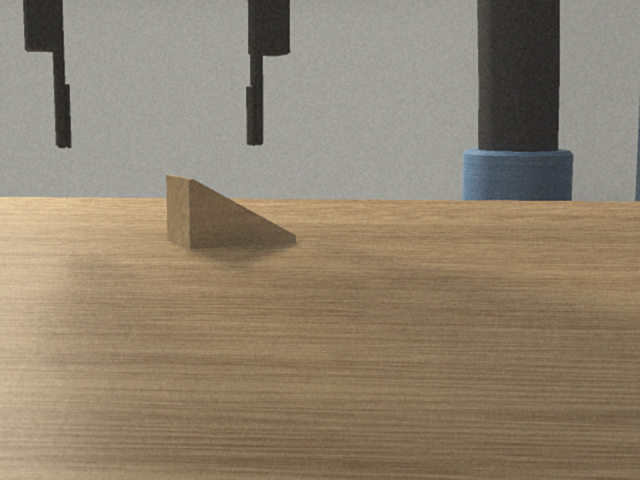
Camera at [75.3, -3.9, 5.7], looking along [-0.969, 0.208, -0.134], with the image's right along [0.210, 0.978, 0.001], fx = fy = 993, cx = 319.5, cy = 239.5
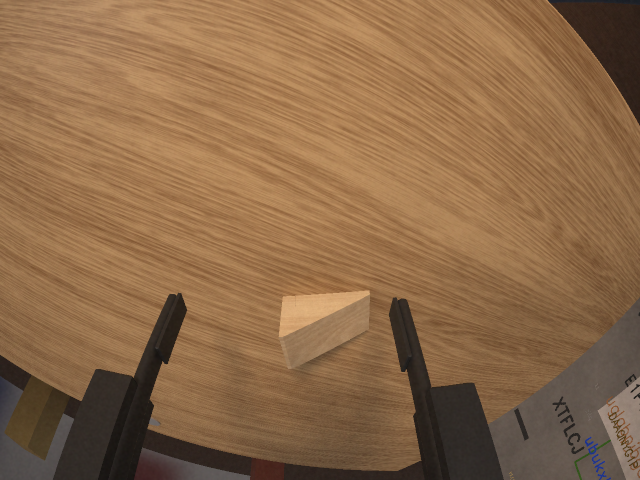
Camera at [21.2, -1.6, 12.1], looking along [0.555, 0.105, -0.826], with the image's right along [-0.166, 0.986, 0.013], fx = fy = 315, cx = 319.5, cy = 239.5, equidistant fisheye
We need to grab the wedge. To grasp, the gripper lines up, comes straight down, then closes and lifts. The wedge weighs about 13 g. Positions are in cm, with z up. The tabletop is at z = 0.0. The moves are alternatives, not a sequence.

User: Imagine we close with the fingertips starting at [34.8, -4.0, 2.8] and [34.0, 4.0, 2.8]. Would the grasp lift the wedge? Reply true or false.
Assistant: false

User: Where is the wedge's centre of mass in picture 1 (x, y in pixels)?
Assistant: [216, 219]

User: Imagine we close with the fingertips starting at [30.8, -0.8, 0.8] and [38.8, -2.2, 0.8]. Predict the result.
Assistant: A finger catches its edge, and pushes it aside.

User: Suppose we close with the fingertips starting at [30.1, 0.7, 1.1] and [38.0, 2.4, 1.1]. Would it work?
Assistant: Yes

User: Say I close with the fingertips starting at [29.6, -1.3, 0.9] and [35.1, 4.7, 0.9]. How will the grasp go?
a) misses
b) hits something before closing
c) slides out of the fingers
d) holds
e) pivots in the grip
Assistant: c
